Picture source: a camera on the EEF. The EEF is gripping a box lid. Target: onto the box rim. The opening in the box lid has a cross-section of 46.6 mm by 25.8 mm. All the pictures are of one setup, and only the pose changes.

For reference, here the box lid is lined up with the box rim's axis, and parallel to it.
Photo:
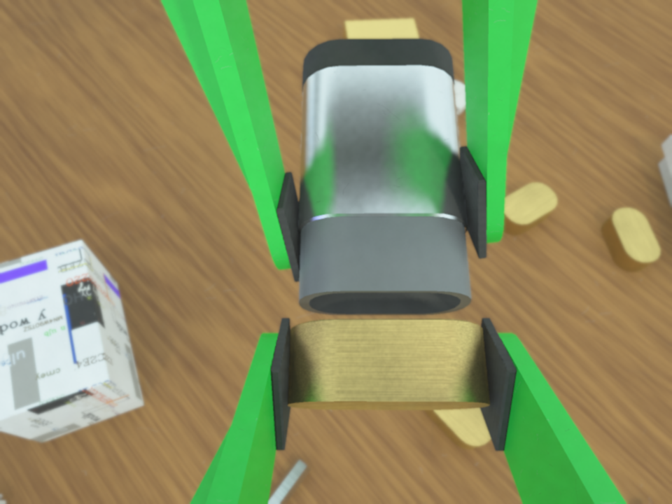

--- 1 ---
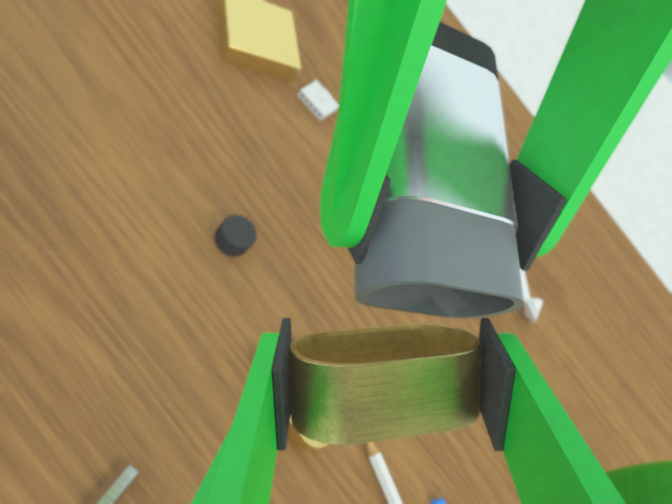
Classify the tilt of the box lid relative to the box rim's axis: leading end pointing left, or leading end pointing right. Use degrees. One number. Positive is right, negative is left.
3
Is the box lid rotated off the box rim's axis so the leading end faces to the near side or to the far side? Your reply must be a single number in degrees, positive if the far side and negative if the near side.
-28
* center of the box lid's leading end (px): [385, 341]

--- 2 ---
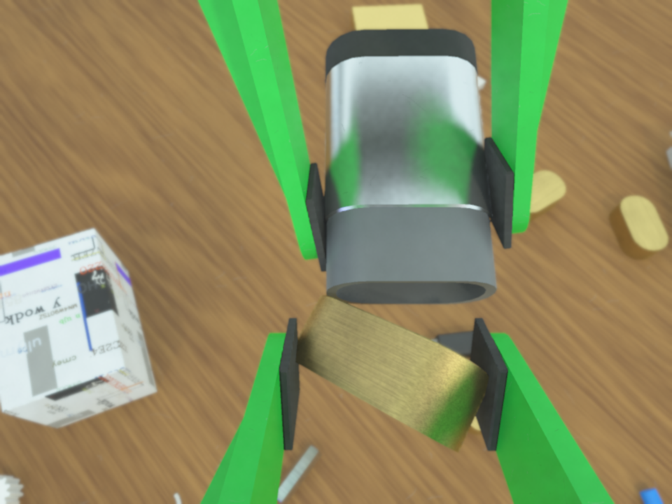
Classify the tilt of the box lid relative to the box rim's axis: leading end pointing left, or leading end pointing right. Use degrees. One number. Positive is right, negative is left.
29
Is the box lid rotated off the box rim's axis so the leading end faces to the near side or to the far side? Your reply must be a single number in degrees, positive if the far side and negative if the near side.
-2
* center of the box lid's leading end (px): [400, 335]
